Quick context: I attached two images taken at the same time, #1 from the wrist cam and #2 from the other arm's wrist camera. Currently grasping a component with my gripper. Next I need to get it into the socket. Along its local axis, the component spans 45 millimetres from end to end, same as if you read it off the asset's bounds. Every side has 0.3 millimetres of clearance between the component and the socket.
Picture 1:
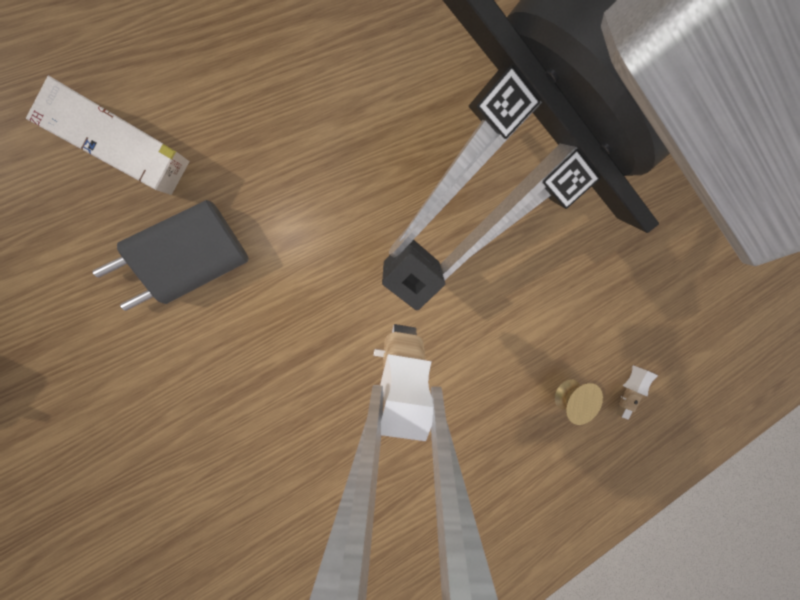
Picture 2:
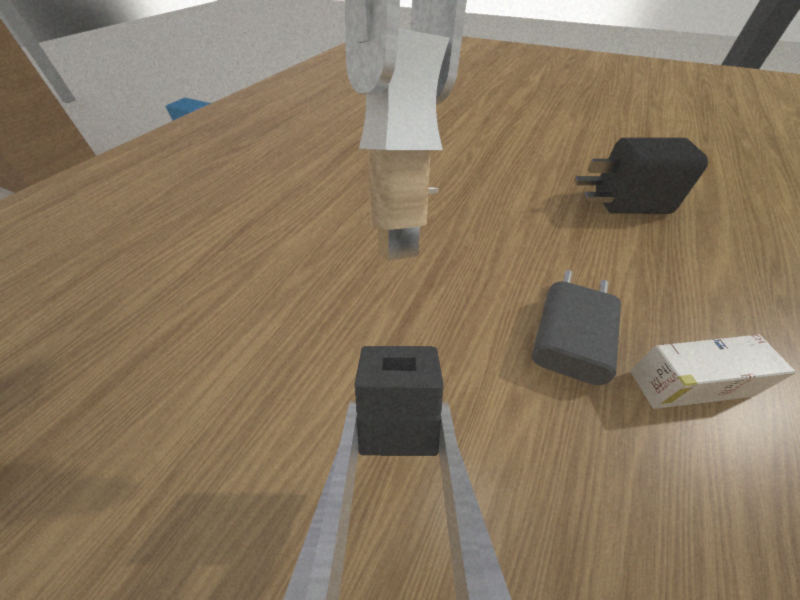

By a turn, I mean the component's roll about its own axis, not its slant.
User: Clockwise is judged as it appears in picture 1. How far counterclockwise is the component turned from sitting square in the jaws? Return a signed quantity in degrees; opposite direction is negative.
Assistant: -12
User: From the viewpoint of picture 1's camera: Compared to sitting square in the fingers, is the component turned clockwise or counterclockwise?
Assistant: clockwise
